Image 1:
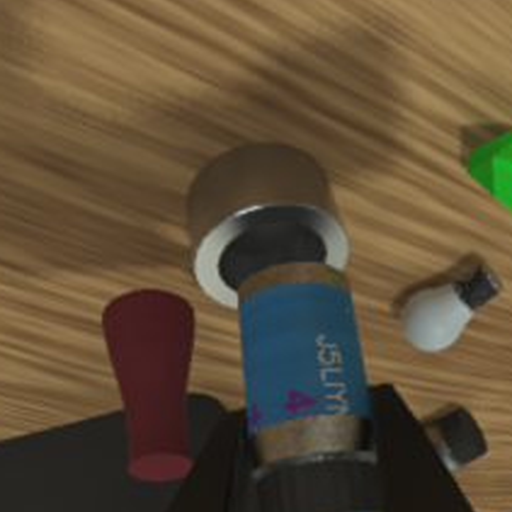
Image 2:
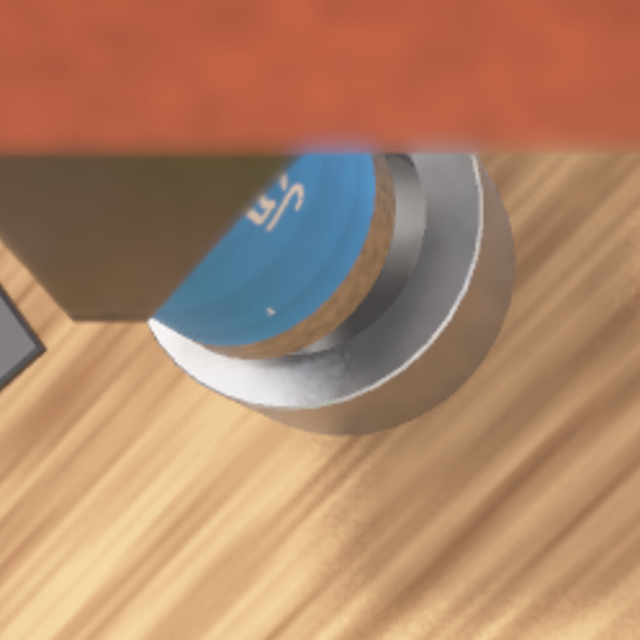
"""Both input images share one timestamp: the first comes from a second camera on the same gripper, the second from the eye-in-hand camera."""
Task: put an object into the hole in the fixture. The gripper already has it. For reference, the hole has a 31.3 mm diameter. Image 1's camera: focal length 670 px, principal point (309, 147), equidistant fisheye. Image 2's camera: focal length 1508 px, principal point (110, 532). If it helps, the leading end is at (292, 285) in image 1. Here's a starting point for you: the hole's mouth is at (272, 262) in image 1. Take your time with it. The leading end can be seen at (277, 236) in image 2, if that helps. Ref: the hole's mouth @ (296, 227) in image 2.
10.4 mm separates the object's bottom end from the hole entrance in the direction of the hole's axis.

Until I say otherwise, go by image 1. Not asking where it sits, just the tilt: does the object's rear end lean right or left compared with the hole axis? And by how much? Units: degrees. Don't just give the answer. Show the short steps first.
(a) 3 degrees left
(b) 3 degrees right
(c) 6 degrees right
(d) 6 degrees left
Leading end at (292, 285)
50 mm back along its center line: (316, 465)
If it were straight, that would be at (336, 449)
The difference has a component of 23.0 px left
At about 4.37 px/mm, that's 23.0 / 4.37 = 5.3 mm
Its rear end leans asin(5.3 / 50) = 6° that way, so its leading end points right
Answer: d
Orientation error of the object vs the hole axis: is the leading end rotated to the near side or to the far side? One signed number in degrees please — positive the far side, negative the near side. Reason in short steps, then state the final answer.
If it were straight, the object would be seen about 51° from end-on
It's seen about 61° from end-on
Its rear end leans 61 - 51 = 10° to the far side, so its leading end points to the near side
Answer: -10
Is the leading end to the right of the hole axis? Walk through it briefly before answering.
Leading end at (292, 285), hole at (272, 262)
Gap along the axis ≈ 10.4 mm
Pushed straight in, it lands at (285, 257)
Its miss has a component of 13.5 px right
Scale that way ≈ 3.57 px/mm
Offset = 13.5 / 3.57 = 3.8 mm
Answer: yes
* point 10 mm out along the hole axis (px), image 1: (279, 289)
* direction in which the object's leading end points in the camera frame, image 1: [-0.12, -0.75, 0.65]
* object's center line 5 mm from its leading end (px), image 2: (257, 221)
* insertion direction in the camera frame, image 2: [0.39, 0.06, 0.92]
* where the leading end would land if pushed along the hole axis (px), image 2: (301, 257)
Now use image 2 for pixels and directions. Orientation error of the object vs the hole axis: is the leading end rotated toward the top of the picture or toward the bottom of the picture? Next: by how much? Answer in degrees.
down, 6 degrees
